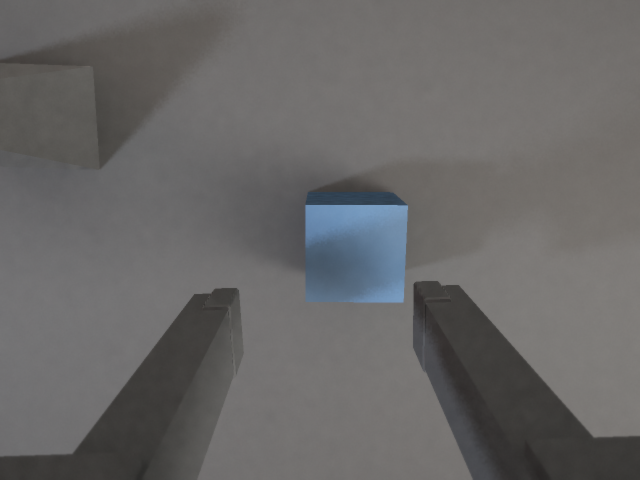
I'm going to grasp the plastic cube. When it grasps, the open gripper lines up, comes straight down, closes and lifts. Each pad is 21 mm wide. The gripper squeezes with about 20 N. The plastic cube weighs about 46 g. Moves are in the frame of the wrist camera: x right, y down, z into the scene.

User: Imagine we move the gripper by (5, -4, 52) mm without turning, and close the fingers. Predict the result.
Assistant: It's held firmly, and lifts cleanly.

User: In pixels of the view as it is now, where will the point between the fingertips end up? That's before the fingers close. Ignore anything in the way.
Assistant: (336, 290)

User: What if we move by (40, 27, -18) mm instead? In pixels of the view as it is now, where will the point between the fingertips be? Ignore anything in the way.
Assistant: (462, 418)

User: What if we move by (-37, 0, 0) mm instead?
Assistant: (216, 318)

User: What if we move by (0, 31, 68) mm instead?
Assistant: (325, 361)

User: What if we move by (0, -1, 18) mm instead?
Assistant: (326, 307)

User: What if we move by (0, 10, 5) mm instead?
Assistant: (326, 344)
